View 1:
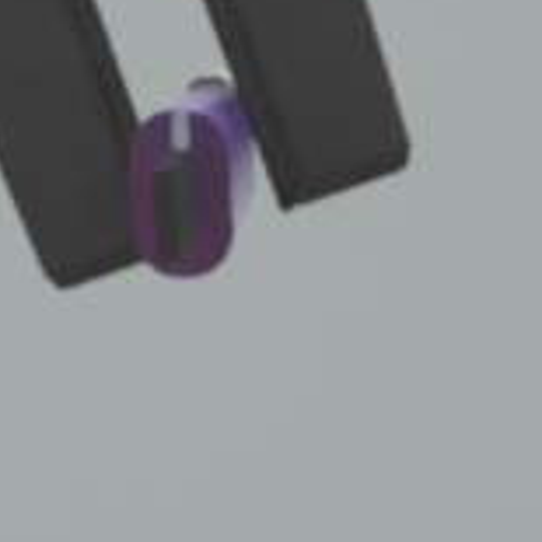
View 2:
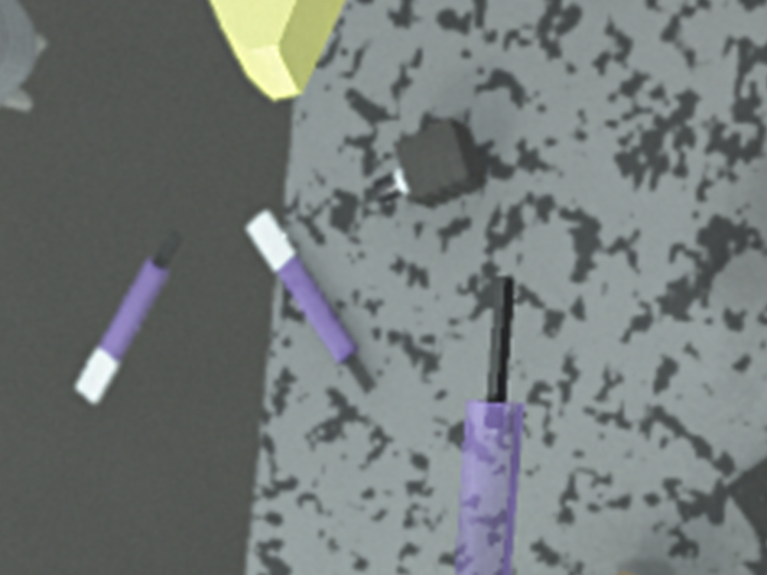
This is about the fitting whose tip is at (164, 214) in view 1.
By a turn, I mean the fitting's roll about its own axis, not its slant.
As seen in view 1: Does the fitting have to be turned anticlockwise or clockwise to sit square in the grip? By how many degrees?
anticlockwise, 16 deg

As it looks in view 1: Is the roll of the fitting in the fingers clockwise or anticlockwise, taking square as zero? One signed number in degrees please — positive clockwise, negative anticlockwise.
+16

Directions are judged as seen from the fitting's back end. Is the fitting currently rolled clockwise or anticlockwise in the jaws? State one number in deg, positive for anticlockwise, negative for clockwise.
+16

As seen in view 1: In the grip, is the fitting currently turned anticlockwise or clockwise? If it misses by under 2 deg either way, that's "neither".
clockwise
